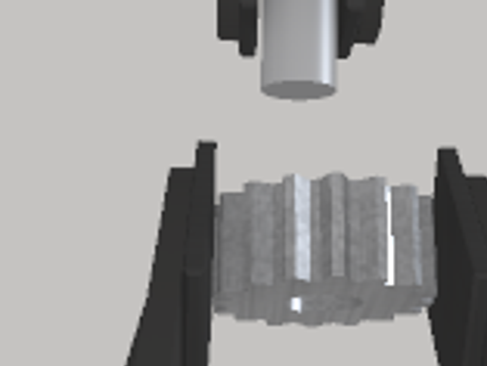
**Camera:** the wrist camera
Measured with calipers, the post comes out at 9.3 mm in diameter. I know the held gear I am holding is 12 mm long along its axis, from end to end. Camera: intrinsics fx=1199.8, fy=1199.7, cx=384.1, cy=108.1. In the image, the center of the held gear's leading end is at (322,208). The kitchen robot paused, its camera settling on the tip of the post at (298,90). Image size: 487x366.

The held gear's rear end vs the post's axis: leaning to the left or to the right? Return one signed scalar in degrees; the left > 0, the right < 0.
-1

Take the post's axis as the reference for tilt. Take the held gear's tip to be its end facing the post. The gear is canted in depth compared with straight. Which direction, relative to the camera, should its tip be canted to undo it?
Toward the camera

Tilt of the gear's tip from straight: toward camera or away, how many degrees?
Away, 8°

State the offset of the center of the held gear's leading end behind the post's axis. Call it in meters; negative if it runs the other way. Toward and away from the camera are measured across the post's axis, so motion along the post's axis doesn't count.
+0.003

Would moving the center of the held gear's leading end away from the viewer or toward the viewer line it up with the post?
toward

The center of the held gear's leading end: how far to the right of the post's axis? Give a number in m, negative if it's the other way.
+0.003

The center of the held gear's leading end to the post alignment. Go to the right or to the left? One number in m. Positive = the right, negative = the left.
-0.003

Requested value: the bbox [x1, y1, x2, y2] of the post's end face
[261, 80, 336, 100]

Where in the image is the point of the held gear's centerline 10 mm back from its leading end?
(323,288)

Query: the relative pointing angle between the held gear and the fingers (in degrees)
43 degrees

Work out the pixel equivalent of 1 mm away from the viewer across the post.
2.1

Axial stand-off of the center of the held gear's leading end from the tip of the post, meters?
0.014 m

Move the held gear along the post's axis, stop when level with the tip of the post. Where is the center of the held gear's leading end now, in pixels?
(322,97)

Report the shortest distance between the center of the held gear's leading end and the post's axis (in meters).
0.004 m
